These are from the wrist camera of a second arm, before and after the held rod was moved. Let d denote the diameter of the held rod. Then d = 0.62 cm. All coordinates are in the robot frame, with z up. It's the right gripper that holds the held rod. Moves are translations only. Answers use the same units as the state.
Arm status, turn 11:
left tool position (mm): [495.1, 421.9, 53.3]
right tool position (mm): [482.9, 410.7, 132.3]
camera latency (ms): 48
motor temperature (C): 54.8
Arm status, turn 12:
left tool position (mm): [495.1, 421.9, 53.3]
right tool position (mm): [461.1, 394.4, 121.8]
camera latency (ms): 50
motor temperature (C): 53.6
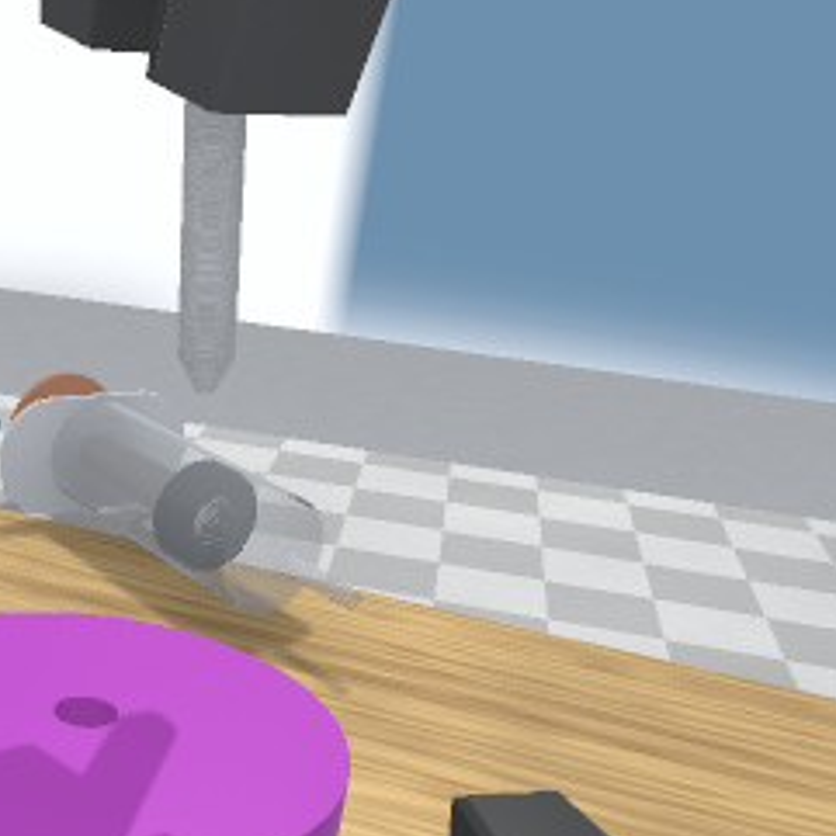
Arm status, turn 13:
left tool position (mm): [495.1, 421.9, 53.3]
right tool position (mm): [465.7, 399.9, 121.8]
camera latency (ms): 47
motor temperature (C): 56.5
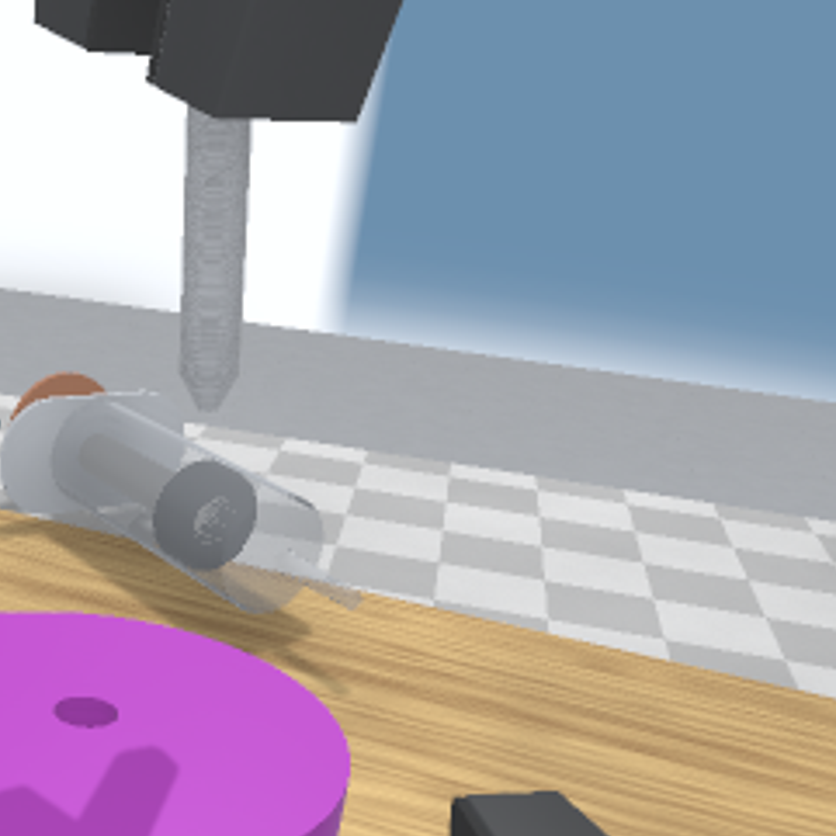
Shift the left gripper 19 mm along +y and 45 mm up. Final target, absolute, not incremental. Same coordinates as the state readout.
[495.1, 440.9, 98.3]
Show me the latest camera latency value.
47 ms
